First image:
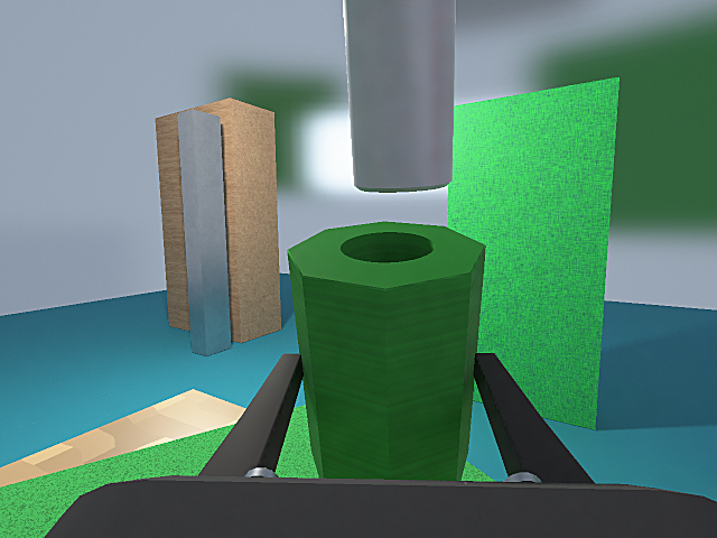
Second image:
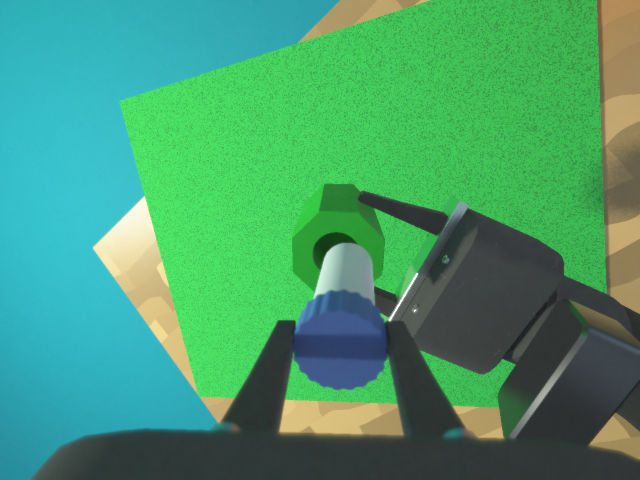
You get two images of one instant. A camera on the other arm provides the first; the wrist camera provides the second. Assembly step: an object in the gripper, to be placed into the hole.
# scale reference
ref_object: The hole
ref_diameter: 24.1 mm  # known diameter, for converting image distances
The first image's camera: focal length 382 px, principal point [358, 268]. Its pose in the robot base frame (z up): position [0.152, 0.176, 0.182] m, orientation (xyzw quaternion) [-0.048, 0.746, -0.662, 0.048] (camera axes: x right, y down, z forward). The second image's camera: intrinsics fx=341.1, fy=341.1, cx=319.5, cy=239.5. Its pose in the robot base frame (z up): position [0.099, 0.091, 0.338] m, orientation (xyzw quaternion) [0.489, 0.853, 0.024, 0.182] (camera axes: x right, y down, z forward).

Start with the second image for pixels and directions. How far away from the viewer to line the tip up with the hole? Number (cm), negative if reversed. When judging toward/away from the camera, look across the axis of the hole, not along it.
0.1

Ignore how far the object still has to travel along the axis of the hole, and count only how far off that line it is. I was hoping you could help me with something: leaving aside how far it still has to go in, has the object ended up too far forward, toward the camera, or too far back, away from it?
forward

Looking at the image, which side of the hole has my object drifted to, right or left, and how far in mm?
Right, 6 mm

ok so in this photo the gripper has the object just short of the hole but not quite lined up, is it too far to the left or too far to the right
too far to the right

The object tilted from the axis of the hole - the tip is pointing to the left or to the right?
right
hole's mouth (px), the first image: [387, 245]
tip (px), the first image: [402, 186]
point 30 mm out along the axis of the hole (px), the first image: [385, 120]
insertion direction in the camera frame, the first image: [0.04, 0.93, 0.38]
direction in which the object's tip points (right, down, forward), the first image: [0.06, 0.95, 0.31]
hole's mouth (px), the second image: [336, 254]
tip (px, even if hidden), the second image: [347, 264]
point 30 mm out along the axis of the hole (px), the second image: [335, 282]
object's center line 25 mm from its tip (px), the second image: [345, 290]
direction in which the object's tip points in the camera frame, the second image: [0.12, -0.34, 0.93]
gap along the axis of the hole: 1.6 cm
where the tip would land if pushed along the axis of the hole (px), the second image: [347, 251]
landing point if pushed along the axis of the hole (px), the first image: [402, 251]
